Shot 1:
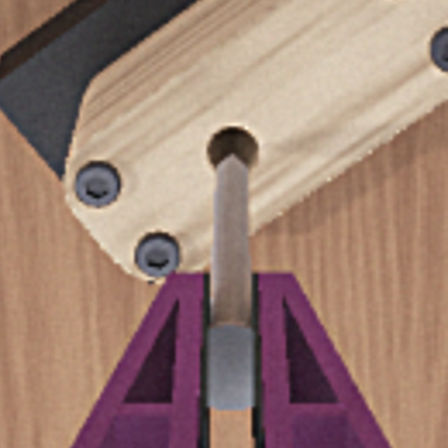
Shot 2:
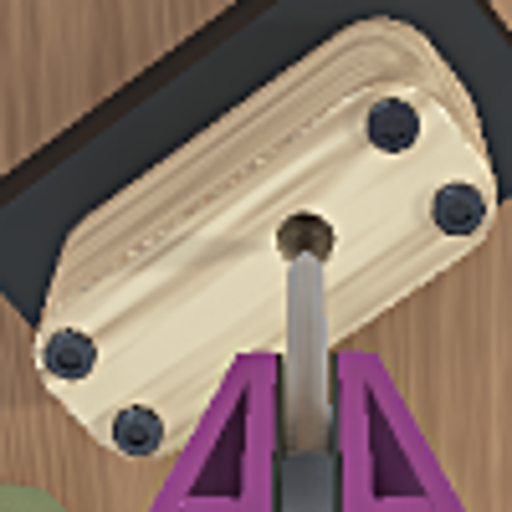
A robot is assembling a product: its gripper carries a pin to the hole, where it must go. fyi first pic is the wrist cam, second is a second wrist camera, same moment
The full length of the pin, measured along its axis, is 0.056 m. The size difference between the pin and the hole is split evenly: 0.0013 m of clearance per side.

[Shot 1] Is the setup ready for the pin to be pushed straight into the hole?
Yes. It's lined up and straight, so guide it straight in.
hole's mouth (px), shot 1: [233, 152]
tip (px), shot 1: [232, 156]
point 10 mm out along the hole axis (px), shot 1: [233, 181]
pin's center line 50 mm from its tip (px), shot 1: [231, 338]
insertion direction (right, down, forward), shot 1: [0.00, -0.33, 0.94]
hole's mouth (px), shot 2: [304, 241]
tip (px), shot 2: [305, 253]
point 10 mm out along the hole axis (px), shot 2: [304, 275]
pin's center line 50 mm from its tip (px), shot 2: [307, 466]
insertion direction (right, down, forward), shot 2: [0.00, -0.33, 0.94]
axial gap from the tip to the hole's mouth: 2.7 mm
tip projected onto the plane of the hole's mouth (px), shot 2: [305, 244]
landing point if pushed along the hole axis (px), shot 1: [232, 149]
